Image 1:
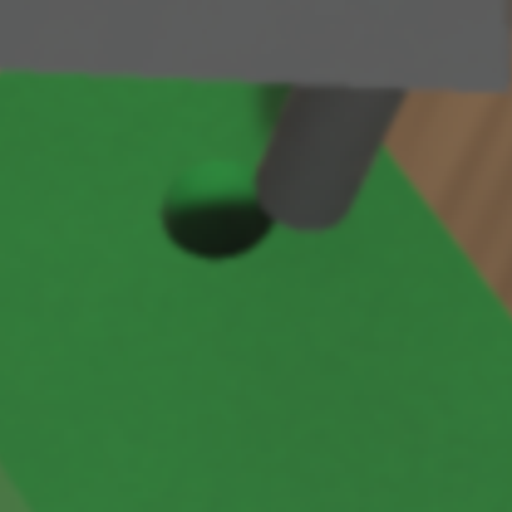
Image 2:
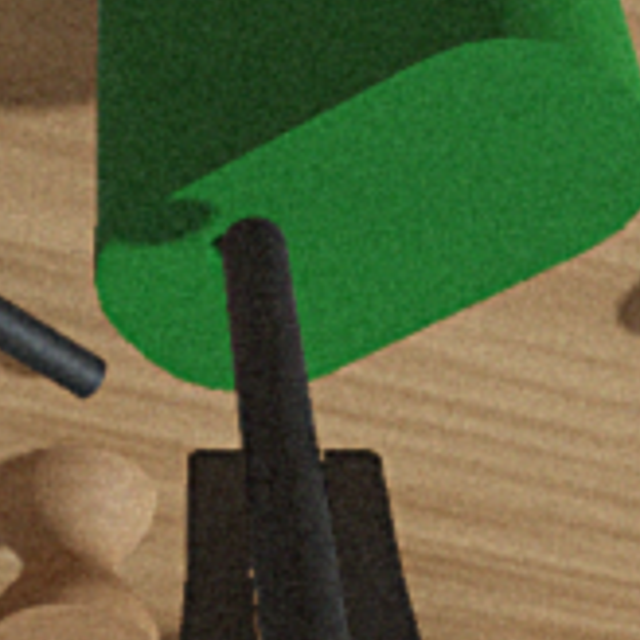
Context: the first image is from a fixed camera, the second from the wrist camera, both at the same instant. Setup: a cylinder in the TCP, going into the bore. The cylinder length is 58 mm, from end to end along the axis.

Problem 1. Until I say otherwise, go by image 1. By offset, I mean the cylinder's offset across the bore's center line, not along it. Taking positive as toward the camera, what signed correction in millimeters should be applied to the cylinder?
-1.8 mm
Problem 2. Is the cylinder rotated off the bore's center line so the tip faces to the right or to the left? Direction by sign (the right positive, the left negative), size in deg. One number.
-17
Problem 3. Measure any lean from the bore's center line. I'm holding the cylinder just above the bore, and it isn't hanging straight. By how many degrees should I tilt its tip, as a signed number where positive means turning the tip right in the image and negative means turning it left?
17°
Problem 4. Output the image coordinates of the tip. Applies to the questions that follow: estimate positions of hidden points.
[304, 187]
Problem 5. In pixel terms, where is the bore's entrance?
[219, 210]
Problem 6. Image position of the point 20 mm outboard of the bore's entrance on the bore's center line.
[181, 5]
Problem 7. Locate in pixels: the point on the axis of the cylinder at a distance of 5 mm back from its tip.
[325, 141]
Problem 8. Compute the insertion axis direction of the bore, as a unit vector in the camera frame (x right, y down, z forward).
[0.06, 0.50, 0.87]
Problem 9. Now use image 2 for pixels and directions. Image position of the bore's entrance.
[242, 255]
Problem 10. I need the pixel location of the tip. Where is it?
[253, 245]
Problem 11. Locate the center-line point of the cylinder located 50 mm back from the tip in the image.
[301, 619]
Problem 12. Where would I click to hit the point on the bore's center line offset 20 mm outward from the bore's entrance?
[253, 433]
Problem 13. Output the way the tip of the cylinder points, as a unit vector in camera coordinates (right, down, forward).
[0.00, -0.39, 0.92]
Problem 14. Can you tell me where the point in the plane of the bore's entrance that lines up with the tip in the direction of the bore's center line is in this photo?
[251, 214]
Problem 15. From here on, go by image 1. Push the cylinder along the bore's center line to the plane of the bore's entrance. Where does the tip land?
[309, 223]
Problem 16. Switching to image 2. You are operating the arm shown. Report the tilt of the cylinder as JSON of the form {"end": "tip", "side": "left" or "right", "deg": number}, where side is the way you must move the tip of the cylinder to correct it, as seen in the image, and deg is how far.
{"end": "tip", "side": "right", "deg": 2}
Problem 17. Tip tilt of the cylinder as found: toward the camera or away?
As found, the tip is tilted 17° away from the camera.
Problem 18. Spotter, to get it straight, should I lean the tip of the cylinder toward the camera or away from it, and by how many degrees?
Toward the camera, 17°
